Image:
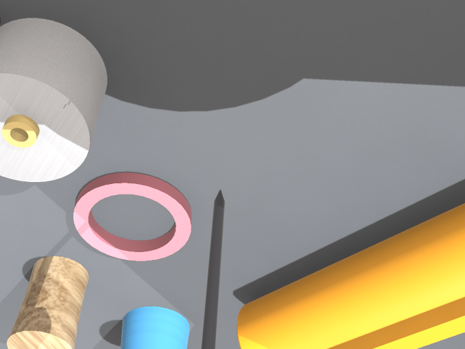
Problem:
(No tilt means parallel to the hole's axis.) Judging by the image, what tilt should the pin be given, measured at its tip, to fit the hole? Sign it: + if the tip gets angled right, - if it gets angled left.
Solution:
-2°

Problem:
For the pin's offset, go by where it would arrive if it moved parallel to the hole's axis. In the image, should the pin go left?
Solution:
Yes

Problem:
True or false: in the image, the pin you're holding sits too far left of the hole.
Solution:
False

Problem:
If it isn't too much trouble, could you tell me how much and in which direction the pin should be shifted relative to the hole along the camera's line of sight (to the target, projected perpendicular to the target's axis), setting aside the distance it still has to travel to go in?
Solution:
12.8 mm away from the camera

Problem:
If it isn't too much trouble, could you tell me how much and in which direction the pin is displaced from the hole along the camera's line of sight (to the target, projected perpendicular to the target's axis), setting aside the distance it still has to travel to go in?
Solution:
12.8 mm toward the camera

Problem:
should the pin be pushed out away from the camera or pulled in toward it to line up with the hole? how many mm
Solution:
pushed out away from the camera, 12.8 mm
